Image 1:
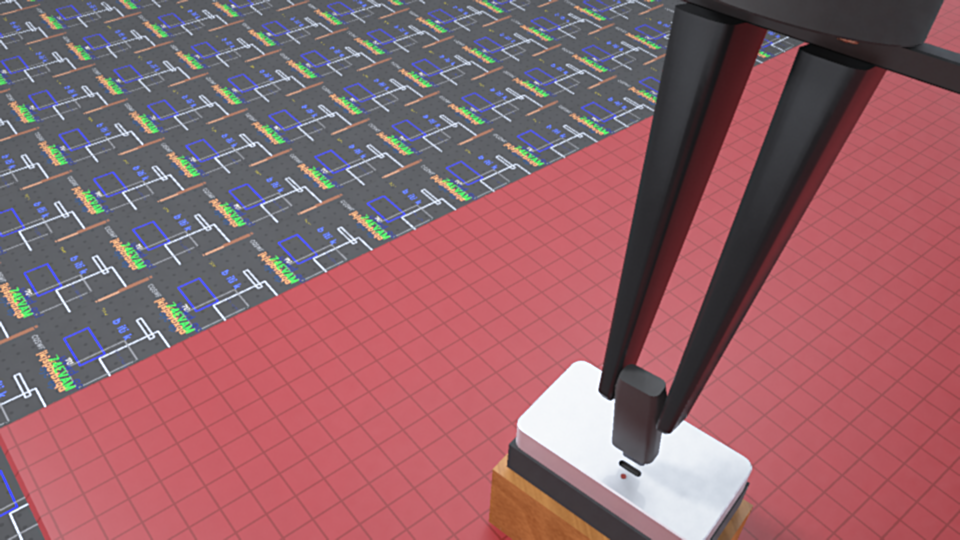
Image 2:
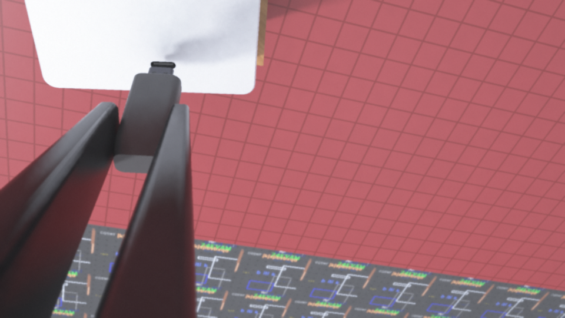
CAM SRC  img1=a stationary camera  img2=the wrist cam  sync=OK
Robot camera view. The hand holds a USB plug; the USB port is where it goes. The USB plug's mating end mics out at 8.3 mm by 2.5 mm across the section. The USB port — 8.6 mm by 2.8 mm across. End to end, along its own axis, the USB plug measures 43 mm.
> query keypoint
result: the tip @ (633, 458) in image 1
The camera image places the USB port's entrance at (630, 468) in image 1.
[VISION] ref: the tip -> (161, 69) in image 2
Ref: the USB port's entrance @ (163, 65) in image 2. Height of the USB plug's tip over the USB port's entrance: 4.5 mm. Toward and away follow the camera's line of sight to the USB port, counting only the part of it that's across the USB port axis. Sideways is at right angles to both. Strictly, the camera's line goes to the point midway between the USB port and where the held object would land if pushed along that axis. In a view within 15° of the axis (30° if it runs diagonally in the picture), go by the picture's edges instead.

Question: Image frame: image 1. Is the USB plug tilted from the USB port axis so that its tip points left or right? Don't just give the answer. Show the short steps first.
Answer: Tip at (633, 458)
30 mm back along its center line: (639, 405)
If it were straight, that would be at (649, 401)
The difference has a component of 8.2 px left
At about 3.36 px/mm, that's 8.2 / 3.36 = 2.4 mm
Its rear end leans asin(2.4 / 30) = 5° that way, so its tip points right
Answer: Right
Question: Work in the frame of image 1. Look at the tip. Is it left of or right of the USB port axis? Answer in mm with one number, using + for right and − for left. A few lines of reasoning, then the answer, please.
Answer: Tip at (633, 458), USB port at (630, 468)
Gap along the axis ≈ 4.5 mm
Pushed straight in, it lands at (631, 466)
Its miss has a component of 1.1 px right
Scale that way ≈ 3.08 px/mm
Offset = 1.1 / 3.08 = 0.4 mm
Answer: 0.4
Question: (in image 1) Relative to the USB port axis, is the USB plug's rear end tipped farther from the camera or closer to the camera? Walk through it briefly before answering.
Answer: Tip at (633, 458)
30 mm back along its center line: (639, 405)
If it were straight, that would be at (649, 401)
The difference has a component of 5.4 px closer to the camera
At about 2.52 px/mm, that's 5.4 / 2.52 = 2.1 mm
Its rear end leans asin(2.1 / 30) = 4° that way, so its tip points farther from the camera
Answer: Closer
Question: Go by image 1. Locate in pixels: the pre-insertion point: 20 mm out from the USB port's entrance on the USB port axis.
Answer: (639, 432)
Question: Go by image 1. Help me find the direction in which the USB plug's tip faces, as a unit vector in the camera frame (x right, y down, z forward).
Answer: [0.07, 0.71, 0.70]
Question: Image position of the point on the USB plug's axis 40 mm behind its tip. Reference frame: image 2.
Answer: (139, 157)
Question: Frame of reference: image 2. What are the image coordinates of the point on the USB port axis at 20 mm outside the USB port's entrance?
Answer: (156, 99)
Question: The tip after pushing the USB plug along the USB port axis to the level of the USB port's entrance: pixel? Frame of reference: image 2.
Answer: (163, 62)
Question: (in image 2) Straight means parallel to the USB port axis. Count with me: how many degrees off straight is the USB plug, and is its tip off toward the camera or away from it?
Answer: 6 degrees, toward the camera.
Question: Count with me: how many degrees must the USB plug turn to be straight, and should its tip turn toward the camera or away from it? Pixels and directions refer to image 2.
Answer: 6 degrees, away from the camera.
